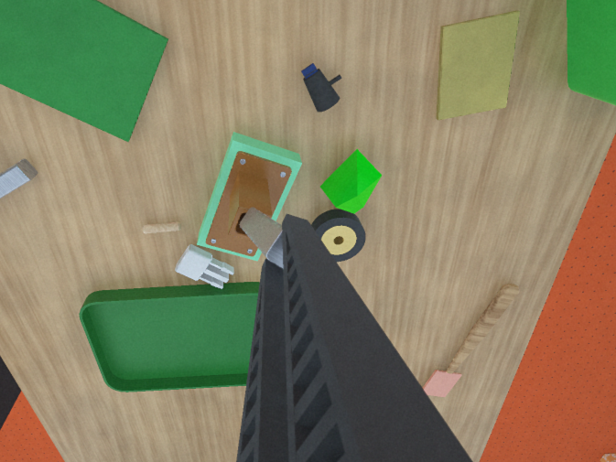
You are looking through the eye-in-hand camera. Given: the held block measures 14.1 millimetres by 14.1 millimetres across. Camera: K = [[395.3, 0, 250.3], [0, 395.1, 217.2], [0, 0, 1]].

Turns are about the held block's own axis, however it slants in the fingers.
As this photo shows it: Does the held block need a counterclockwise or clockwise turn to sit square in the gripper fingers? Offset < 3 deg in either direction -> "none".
Counterclockwise
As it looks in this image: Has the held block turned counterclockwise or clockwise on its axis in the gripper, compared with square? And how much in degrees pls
Clockwise, 17 deg
